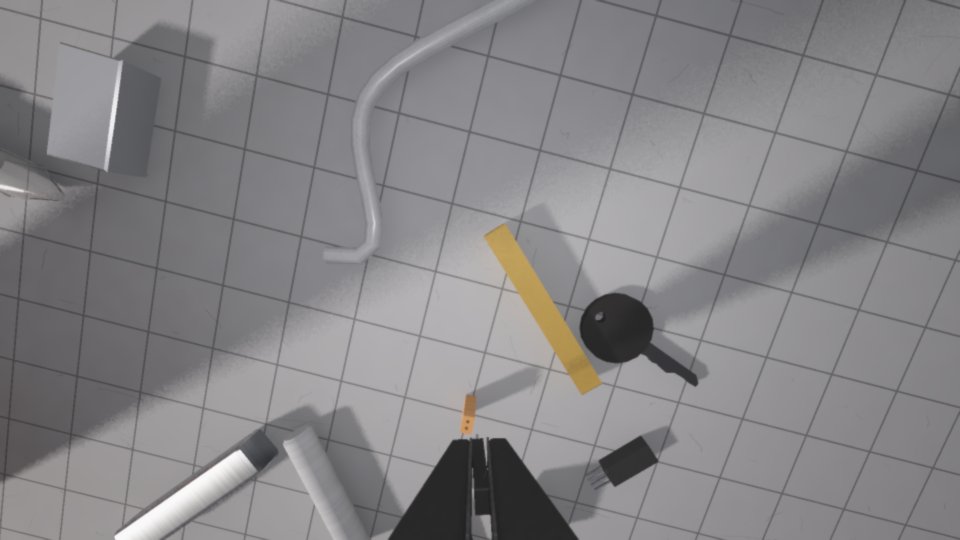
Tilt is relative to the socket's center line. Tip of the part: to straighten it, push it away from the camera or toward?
Toward
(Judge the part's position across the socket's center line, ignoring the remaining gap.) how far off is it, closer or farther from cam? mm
closer, 3 mm
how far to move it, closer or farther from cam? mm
farther, 3 mm
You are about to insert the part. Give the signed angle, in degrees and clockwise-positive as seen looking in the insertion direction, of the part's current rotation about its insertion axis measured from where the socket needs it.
-12°
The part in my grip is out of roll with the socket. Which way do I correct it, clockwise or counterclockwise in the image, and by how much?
Clockwise, by 12°.
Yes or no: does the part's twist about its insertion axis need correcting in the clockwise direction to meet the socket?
Yes
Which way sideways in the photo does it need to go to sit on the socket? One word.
left
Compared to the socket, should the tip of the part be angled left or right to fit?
Right.
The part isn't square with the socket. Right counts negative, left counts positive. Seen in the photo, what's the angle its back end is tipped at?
-3°
